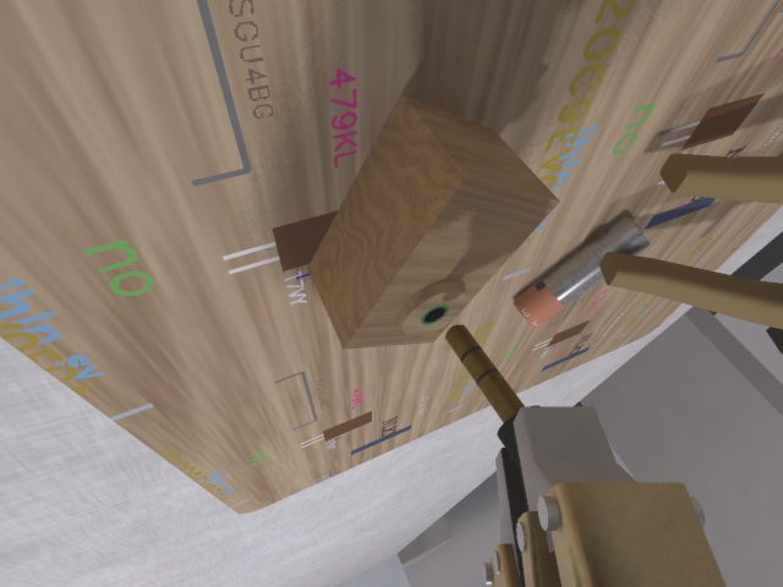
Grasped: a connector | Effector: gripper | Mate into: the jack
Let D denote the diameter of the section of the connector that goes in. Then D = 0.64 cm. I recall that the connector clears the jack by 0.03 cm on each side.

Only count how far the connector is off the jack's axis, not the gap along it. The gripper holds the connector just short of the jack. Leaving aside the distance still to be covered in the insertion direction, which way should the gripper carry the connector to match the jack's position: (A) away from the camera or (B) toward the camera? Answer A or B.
A
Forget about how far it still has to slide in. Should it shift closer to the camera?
No
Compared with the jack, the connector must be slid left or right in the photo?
Left
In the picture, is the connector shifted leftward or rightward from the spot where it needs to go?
It's shifted rightward.
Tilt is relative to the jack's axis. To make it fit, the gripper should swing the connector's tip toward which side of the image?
Right
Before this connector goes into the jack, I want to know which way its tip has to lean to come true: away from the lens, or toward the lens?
Toward the lens
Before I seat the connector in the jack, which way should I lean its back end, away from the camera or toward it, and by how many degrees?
Away from the camera, by 8 degrees.
